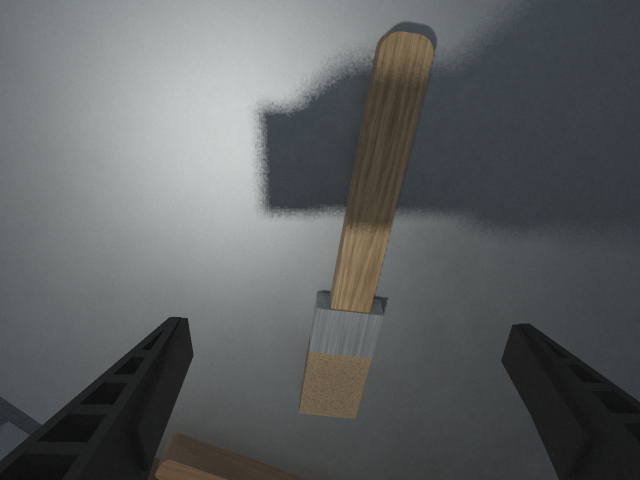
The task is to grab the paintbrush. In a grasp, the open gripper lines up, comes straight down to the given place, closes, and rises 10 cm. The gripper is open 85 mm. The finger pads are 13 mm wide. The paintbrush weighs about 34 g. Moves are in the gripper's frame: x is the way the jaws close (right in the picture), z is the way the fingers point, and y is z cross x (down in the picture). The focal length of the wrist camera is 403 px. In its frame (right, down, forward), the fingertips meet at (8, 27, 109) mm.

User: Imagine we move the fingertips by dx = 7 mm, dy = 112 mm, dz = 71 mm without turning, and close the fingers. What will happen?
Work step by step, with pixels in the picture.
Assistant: Open fingertips: (263, 407) and (417, 409)
Their height above the table: 5 mm
Way in: clear.
The fingers overlap it by 7 mm from their tips.
Width at the pads: 31 mm
Once gripped, the pads press on it head-on.
Weight: about 34 g
Center of mass: (353, 285), 80 mm horizontally from the middle of where it's gripped
The pads can hold that.
Answer: It's held firmly, and lifts cleanly.
